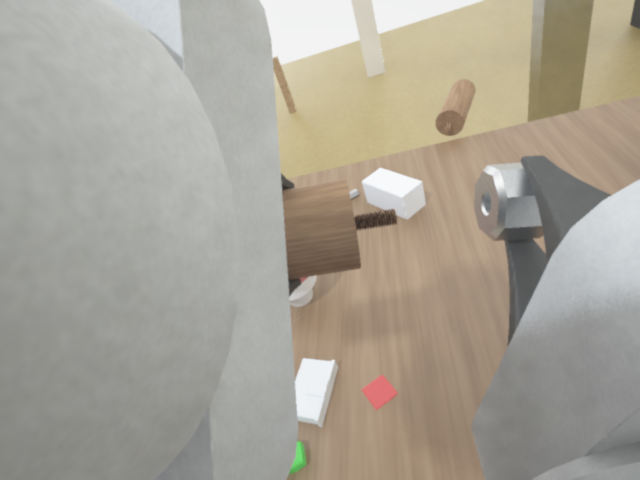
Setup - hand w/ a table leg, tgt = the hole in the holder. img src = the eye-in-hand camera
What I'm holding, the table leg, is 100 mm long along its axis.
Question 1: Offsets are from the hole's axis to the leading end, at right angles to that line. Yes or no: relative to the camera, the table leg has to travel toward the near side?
Yes
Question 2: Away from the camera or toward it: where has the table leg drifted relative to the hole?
Away from it
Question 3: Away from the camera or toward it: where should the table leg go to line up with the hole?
Toward it
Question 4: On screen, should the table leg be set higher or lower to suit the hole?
higher
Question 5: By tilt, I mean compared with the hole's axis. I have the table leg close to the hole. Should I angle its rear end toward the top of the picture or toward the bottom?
Top
